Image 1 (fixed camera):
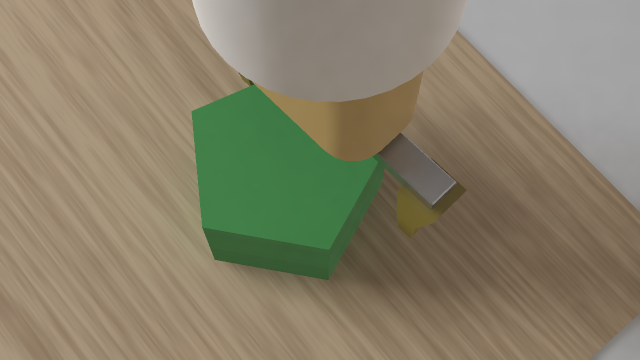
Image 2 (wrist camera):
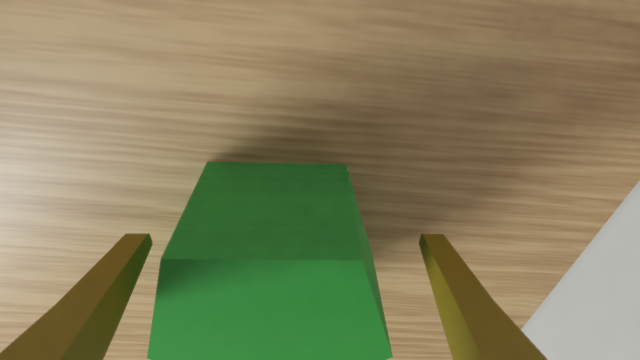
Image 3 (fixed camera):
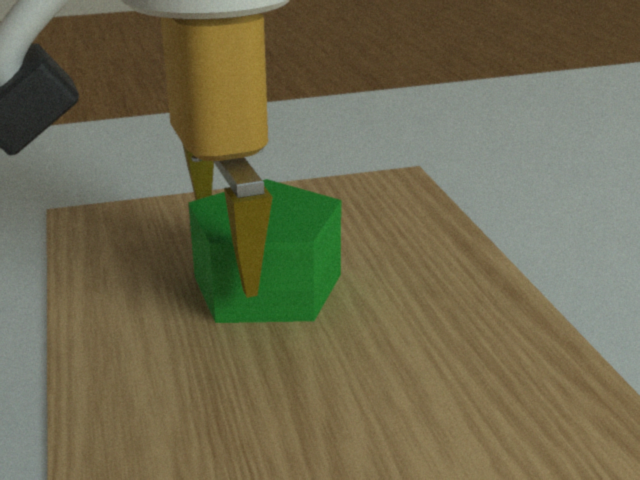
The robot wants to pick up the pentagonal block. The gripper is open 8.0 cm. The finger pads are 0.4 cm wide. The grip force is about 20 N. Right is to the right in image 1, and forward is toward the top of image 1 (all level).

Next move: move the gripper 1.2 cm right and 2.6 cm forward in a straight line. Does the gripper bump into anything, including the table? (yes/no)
no
